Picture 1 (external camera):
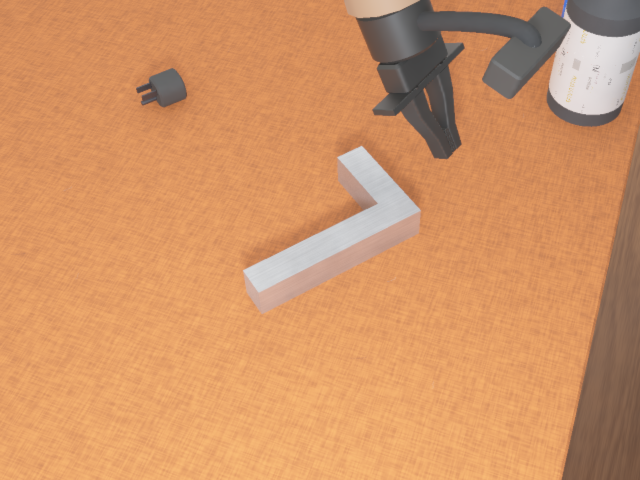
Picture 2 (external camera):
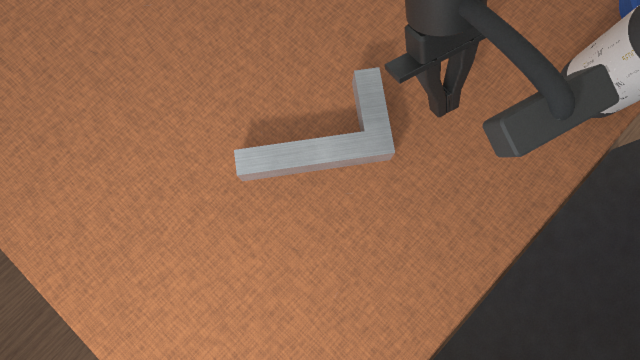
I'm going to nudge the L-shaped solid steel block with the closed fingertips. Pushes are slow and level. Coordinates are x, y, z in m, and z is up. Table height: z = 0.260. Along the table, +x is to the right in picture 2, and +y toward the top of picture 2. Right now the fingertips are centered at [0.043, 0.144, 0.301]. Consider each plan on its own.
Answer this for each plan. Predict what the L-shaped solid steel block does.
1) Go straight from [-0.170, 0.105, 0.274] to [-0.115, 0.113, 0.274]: It slides along with almost no turn.
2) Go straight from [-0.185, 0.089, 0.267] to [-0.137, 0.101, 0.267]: It slides along with almost no turn.
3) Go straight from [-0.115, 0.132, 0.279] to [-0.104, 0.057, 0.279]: It slides, and turns counterclockwise by about 35° (seen from above).
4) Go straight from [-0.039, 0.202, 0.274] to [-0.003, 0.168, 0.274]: It slides, and turns clockwise by about 25° (seen from above).
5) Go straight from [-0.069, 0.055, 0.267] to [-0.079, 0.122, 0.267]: It slides, and turns clockwise by about 30° (seen from above).
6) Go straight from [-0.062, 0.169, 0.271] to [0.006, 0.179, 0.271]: It slides, and turns clockwise by about 30° (seen from above).
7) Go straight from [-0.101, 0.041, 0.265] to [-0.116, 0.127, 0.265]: It slides, and turns clockwise by about 35° (seen from above).
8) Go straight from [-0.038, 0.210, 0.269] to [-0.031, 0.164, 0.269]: It slides, and turns clockwise by about 10° (seen from above).
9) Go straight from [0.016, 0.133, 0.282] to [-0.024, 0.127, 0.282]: It slides along with almost no turn.
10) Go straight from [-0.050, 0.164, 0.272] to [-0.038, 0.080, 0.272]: It slides, and turns clockwise by about 30° (seen from above).
